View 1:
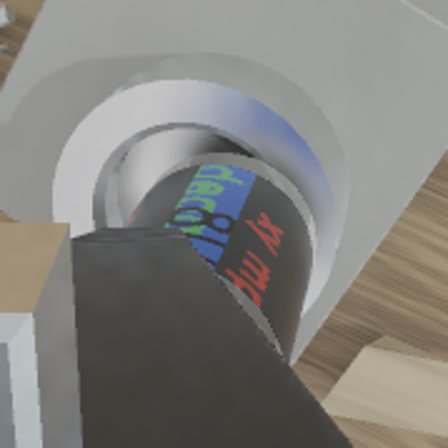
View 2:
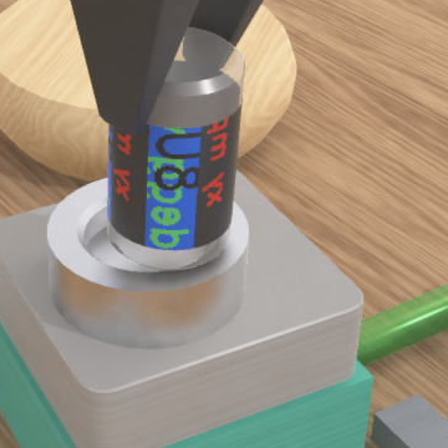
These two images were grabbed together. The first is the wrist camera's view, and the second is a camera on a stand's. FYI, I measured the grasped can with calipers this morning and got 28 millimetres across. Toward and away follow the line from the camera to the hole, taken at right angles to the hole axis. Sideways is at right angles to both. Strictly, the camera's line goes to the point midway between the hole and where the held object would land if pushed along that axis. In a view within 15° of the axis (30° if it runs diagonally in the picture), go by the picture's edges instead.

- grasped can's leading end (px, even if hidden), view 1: (228, 231)
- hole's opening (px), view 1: (190, 221)
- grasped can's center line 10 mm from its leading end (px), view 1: (215, 260)
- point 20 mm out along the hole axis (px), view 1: (153, 279)
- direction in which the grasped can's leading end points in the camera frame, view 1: [0.17, -0.28, 0.94]
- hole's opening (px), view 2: (147, 228)
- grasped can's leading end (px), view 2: (168, 237)
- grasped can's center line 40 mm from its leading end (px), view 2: (176, 85)
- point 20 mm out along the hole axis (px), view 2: (148, 155)
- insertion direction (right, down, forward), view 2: [0.01, 0.84, 0.55]
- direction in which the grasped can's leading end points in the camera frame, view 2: [-0.02, 0.83, 0.56]
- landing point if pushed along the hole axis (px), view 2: (168, 239)
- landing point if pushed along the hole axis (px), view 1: (229, 230)

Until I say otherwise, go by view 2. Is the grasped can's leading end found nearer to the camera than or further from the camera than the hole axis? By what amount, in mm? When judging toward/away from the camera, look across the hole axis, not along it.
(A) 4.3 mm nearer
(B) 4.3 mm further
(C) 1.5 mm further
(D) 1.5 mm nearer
A

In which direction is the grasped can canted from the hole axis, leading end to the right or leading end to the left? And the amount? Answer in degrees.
left, 1.7°

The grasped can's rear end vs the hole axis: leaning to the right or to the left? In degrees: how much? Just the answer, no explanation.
right, 1.7°
